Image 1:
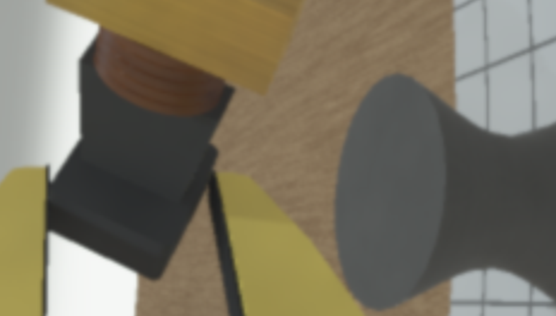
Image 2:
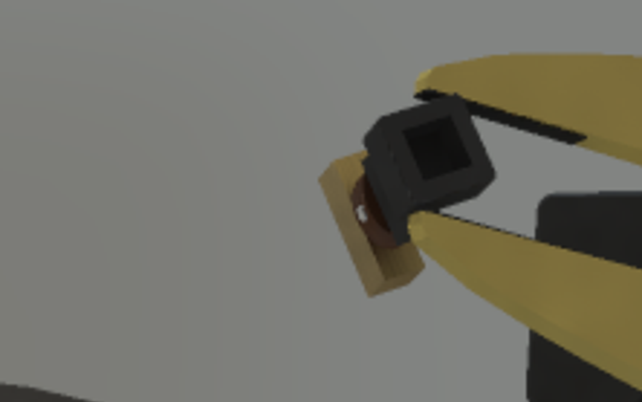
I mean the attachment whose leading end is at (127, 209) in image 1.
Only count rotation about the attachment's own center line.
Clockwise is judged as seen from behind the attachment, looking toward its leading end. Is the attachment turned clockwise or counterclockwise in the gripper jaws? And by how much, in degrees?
26.8° clockwise
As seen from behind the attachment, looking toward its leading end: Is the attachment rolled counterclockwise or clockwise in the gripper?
clockwise
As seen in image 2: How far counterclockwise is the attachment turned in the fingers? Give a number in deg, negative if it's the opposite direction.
+26.8
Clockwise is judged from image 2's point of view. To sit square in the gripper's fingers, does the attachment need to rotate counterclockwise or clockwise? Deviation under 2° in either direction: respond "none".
clockwise
